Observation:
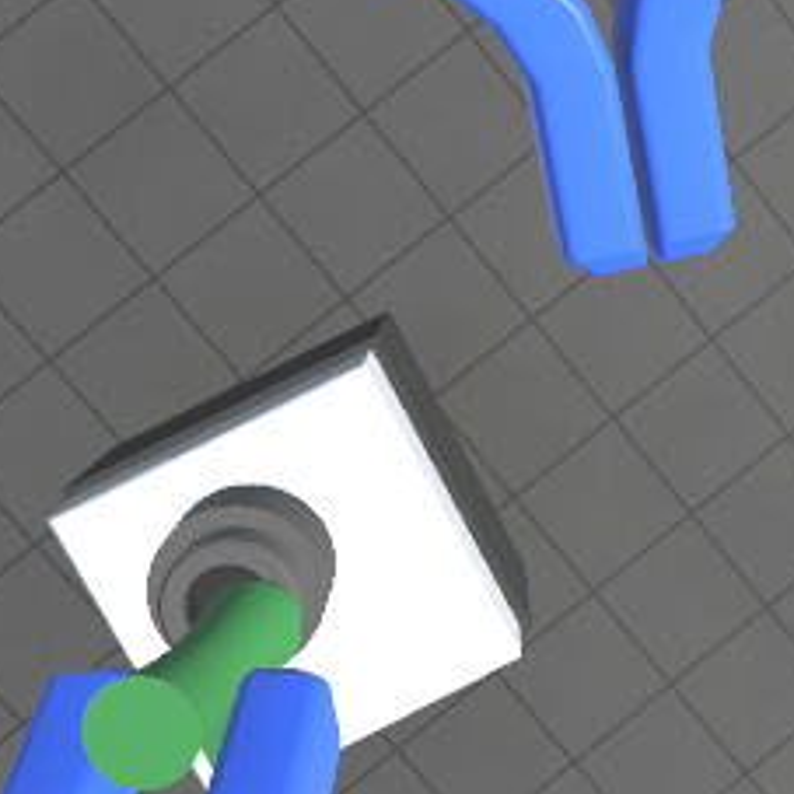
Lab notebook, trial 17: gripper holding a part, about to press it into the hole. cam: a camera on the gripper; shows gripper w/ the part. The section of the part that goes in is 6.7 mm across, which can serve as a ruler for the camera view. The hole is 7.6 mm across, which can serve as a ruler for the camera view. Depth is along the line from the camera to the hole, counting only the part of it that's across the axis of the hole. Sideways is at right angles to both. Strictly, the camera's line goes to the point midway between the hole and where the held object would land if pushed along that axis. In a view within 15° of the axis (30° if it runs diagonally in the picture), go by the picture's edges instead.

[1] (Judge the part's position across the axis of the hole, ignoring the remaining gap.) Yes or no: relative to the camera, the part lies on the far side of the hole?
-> No
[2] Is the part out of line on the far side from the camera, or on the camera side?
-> On the camera side, 1.8 mm.
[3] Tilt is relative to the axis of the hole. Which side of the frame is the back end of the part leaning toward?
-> Left
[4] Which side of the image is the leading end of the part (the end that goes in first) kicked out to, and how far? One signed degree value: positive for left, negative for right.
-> -8°
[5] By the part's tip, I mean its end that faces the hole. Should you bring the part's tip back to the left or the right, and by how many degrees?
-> The left, 8°
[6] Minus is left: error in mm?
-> 3.4 mm
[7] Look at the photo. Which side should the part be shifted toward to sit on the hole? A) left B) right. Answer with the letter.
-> A
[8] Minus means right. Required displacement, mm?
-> 3.4 mm
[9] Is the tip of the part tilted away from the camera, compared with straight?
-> No
